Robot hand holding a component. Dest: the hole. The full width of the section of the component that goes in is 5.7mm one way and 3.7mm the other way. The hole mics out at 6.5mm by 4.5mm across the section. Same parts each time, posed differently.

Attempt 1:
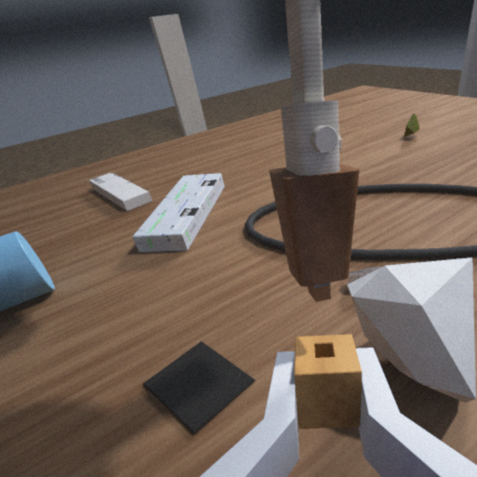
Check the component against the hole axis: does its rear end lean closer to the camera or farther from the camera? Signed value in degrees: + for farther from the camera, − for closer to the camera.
-4
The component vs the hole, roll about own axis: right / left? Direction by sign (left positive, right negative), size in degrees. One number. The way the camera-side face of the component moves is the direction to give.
-16
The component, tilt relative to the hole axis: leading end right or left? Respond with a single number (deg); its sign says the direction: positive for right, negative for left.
2
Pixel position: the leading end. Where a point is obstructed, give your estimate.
(319, 295)
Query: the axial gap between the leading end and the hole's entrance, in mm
13 mm

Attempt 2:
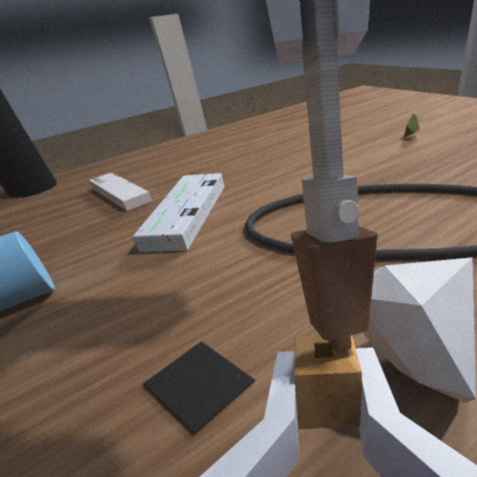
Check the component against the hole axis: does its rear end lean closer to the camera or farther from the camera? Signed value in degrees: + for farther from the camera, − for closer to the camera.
0
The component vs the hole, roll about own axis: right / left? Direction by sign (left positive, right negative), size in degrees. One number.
-18
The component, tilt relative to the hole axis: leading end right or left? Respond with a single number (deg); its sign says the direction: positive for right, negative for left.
4
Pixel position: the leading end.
(339, 345)
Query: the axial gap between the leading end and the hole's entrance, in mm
0 mm

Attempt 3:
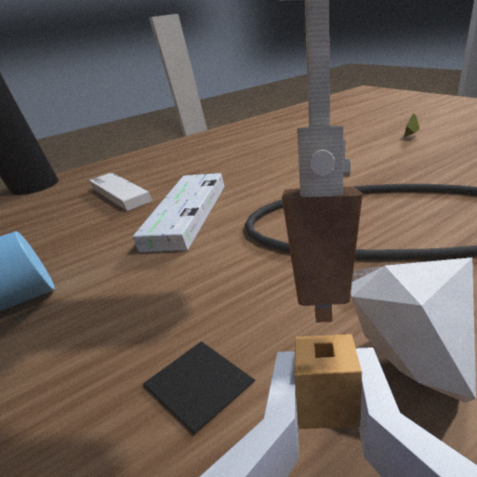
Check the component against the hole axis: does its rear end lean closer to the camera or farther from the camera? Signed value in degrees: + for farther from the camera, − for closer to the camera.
0
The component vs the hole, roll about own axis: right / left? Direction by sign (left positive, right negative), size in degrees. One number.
0
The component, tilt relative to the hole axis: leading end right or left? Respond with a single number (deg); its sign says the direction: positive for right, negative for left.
0
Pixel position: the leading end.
(323, 316)
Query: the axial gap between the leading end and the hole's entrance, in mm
9 mm

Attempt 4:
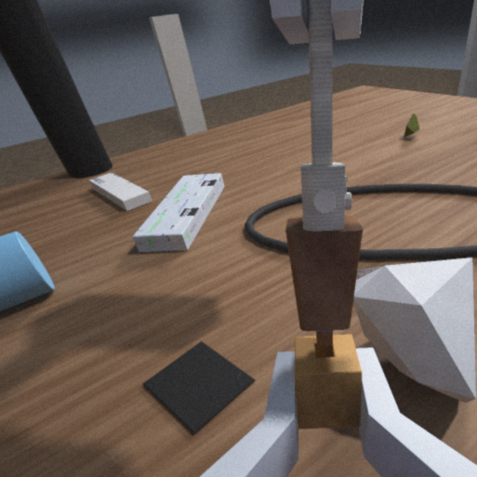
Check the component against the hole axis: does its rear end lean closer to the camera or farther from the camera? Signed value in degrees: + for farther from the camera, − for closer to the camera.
0
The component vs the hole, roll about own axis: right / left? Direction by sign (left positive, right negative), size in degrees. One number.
0
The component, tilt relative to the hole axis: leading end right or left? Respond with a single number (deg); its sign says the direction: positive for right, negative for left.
0
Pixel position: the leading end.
(324, 339)
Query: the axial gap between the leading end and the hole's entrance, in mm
3 mm

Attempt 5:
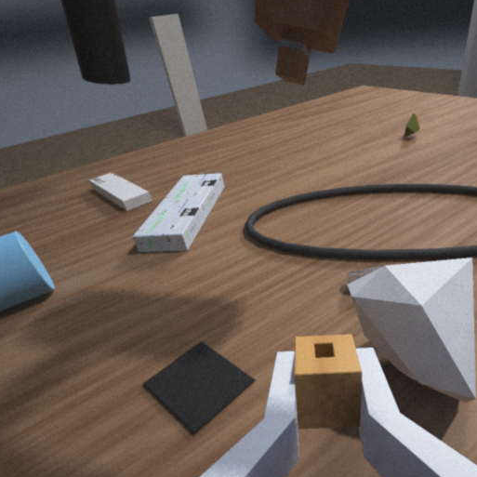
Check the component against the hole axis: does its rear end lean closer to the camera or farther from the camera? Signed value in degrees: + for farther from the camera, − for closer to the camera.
-1
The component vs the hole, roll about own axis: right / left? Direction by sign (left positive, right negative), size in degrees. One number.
13
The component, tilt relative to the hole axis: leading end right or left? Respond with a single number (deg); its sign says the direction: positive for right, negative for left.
-14
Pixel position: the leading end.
(290, 80)
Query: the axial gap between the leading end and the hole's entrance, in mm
55 mm

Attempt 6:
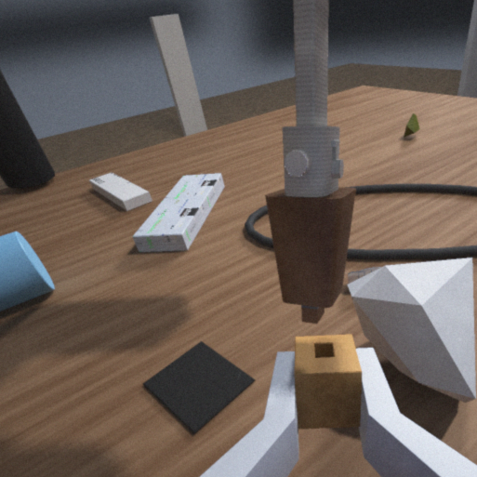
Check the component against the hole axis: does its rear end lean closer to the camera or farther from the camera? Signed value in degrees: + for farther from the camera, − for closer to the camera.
-1
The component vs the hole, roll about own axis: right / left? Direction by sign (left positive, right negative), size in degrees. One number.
19
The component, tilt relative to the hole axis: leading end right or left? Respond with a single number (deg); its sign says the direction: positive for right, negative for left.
-2
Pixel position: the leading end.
(313, 317)
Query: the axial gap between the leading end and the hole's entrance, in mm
9 mm
